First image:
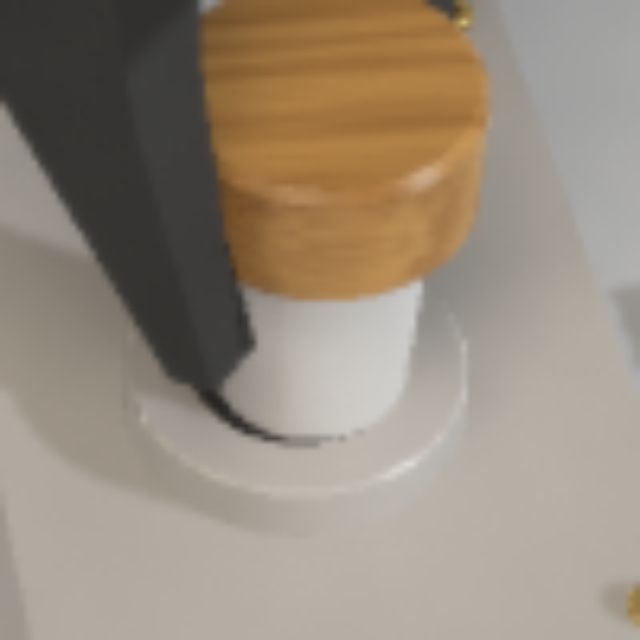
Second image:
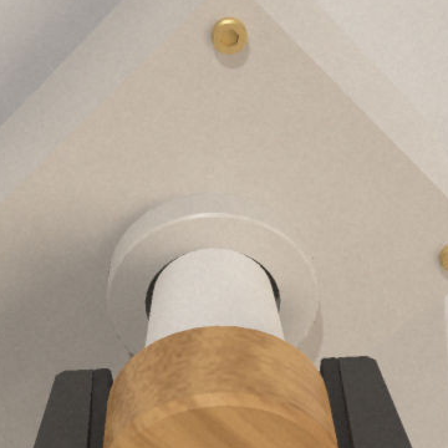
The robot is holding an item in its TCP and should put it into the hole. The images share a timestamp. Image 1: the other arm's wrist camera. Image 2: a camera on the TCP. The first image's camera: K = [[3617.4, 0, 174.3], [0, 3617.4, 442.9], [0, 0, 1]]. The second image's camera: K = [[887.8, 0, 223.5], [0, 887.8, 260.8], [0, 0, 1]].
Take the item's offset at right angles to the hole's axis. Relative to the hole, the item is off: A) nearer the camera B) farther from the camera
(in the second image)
A
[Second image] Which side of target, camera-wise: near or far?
Near.
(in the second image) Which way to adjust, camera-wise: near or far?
Far.
